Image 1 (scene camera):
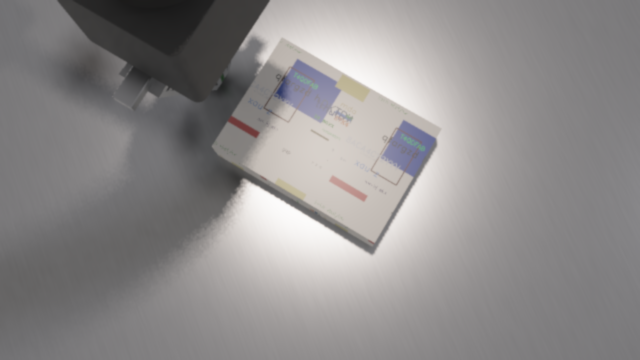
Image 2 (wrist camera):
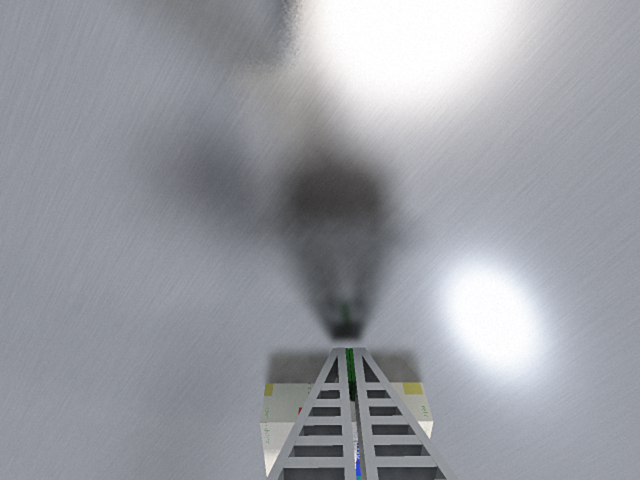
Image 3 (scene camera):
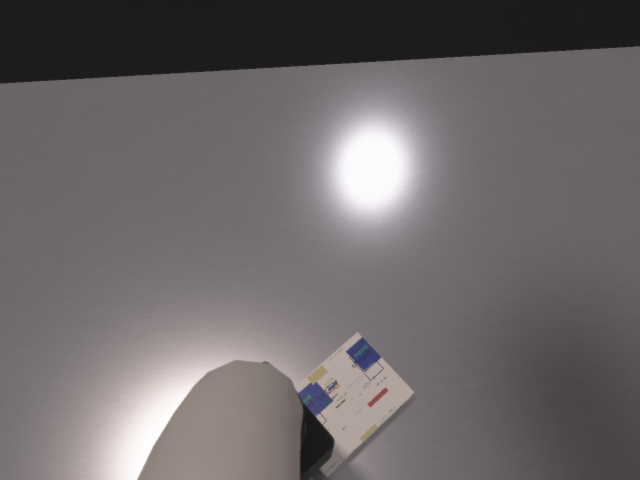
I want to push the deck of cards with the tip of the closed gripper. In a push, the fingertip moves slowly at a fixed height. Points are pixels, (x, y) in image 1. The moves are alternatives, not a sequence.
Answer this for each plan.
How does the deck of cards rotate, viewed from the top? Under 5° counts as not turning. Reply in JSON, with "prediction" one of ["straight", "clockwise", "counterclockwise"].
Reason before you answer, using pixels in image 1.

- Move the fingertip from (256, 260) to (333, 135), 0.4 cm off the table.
Center of mass: (327, 141)
The line of the push goes through the center of mass.
That leaves almost no lever to turn it.
Answer: {"prediction": "straight"}

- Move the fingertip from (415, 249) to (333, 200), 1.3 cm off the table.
Center of mass: (327, 141)
Looking along the push, its line passes 2.4 cm left of the center of mass.
Pushing on the left turns it clockwise.
Answer: {"prediction": "clockwise"}

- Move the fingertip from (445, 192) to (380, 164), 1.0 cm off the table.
Center of mass: (327, 141)
The line of the push goes through the center of mass.
That leaves almost no lever to turn it.
Answer: {"prediction": "straight"}

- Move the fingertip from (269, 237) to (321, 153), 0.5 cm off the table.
Center of mass: (327, 141)
The line of the push goes through the center of mass.
That leaves almost no lever to turn it.
Answer: {"prediction": "straight"}

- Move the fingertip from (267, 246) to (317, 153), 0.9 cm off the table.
Center of mass: (327, 141)
Looking along the push, its line passes 0.1 cm left of the center of mass.
That leaves almost no lever to turn it.
Answer: {"prediction": "straight"}
